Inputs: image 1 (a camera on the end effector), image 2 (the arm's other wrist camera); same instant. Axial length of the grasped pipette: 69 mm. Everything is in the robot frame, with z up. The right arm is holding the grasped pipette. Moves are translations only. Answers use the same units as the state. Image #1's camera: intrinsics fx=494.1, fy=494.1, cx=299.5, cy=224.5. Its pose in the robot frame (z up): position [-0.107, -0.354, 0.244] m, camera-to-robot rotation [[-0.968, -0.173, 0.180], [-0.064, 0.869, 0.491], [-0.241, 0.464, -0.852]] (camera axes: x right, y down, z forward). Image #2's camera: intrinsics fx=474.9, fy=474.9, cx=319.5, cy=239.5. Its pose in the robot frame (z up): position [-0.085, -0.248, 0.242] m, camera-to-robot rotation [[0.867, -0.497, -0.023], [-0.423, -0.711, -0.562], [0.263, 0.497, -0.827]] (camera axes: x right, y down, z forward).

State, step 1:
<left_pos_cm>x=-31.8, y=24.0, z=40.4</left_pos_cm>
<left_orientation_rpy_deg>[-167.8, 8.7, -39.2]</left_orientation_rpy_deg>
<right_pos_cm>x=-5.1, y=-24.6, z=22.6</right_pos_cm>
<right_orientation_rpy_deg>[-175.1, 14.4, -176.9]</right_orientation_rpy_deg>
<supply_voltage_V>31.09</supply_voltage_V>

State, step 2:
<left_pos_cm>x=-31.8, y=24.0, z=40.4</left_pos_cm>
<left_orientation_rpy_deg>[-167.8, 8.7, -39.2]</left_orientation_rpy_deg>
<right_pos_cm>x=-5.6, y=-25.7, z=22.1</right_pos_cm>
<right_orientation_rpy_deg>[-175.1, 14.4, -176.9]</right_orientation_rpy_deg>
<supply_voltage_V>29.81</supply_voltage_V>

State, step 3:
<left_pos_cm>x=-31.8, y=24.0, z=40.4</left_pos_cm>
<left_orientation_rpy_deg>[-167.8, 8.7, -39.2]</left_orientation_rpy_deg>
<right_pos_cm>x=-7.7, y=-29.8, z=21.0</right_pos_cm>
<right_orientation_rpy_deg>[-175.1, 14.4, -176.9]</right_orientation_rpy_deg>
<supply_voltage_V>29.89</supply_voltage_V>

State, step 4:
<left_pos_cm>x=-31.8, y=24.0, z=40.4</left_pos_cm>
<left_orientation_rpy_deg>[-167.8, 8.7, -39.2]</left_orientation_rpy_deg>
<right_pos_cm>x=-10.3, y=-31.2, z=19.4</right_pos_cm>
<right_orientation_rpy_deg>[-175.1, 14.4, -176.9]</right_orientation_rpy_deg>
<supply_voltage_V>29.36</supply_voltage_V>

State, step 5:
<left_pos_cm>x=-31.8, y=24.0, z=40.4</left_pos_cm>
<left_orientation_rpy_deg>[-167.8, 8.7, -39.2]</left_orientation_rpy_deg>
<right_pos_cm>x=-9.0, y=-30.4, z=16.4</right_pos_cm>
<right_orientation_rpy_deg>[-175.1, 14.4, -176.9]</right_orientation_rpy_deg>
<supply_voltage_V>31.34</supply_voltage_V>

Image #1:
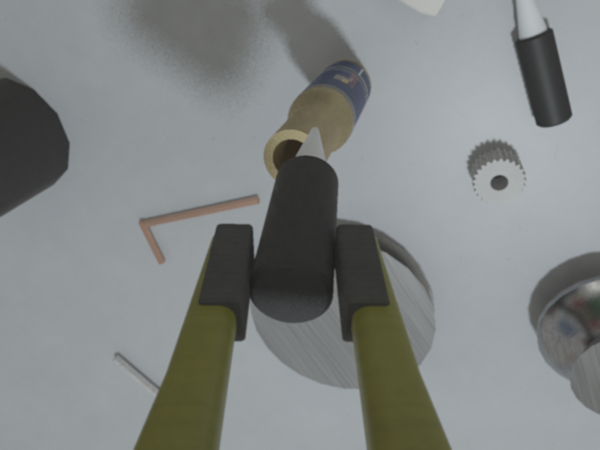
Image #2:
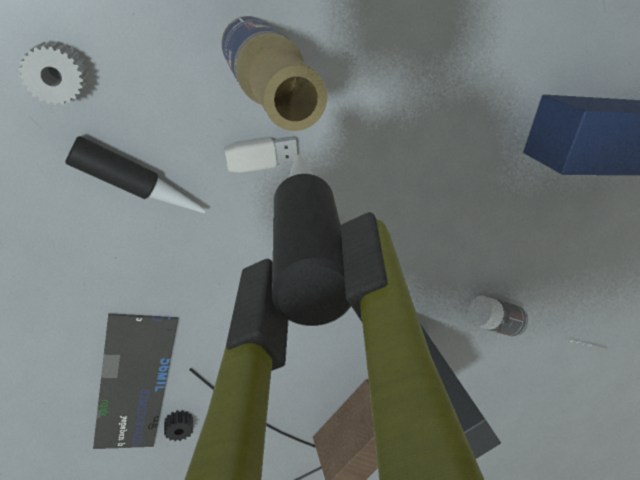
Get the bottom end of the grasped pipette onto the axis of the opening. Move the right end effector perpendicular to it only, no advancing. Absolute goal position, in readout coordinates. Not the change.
x=-8.2, y=-29.1, z=16.4
